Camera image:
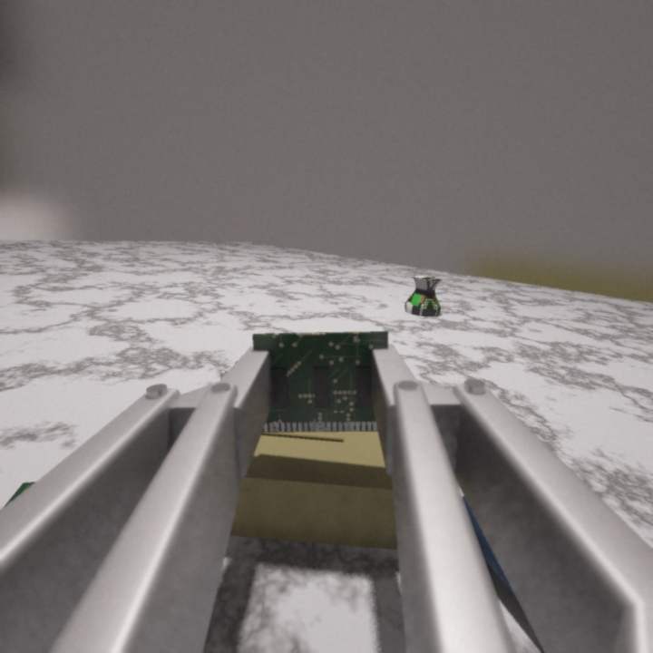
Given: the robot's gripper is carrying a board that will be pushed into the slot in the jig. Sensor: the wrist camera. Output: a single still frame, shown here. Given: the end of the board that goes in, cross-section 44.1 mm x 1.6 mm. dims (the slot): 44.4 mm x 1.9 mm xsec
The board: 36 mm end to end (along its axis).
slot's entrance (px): (286, 435)
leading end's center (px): (323, 431)
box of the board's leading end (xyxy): [261, 429, 385, 433]
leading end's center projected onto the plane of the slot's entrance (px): (321, 455)
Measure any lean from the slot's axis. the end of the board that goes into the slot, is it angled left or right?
right
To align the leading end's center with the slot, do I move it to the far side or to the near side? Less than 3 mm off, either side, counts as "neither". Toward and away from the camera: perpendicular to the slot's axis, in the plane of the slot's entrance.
far side
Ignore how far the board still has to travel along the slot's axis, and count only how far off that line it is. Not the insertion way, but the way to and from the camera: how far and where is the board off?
11.2 mm too close to the camera
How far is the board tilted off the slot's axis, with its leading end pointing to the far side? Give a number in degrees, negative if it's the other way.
0
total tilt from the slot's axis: 6 degrees
